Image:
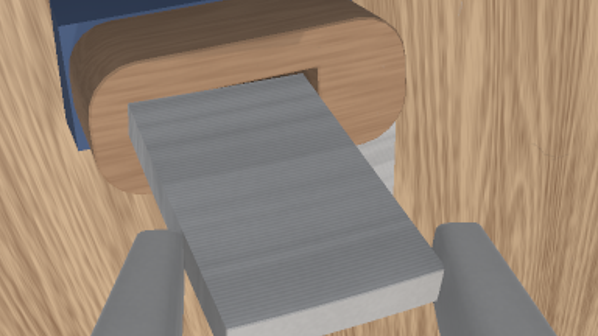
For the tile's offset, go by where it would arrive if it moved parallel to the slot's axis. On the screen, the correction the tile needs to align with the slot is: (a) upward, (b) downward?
(b) downward

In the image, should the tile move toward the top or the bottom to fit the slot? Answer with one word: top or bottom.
bottom

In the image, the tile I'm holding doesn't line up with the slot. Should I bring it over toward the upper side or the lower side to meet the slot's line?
lower

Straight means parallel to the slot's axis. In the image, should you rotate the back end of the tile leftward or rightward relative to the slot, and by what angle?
Leftward, 2°

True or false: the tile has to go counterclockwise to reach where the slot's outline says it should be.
True.

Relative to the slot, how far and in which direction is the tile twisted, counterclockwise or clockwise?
It's twisted 3° clockwise.

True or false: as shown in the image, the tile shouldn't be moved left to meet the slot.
True

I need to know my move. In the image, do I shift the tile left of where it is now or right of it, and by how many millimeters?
Right of it, 7.0 mm

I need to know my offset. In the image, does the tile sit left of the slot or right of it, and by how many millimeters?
Left of it, 7.0 mm

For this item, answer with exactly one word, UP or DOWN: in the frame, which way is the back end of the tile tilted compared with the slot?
DOWN

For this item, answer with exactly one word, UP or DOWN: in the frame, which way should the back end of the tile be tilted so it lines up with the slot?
UP

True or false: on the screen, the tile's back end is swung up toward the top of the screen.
False
